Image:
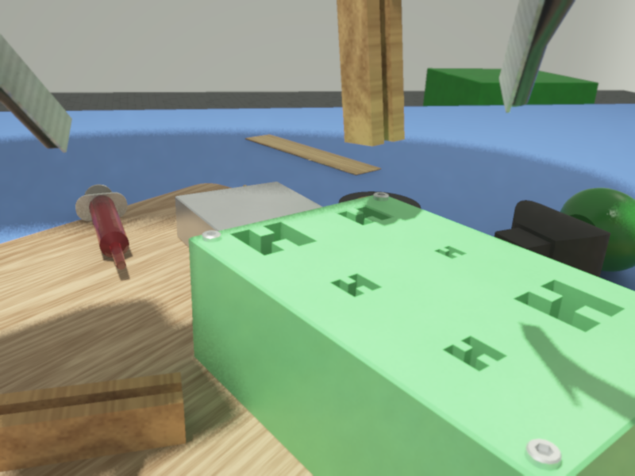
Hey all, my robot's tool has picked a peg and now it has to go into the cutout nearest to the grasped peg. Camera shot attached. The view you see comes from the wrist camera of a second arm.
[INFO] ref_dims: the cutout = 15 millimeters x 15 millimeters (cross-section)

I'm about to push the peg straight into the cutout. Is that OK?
Not yet. Tilt the peg's tail end 7° right and 3° to the near side, pivoting on its bottom. Shift the peg 1.6 mm left and 6.5 mm to the far side. Then slide it straight in.
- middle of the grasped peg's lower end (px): (374, 140)
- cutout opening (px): (364, 214)
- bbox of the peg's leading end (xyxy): [347, 135, 401, 146]
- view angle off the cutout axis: 70°
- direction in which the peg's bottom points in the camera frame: [0.07, 0.94, 0.33]
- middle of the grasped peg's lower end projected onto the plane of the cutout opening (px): (368, 220)
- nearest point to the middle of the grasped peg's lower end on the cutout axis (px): (370, 136)
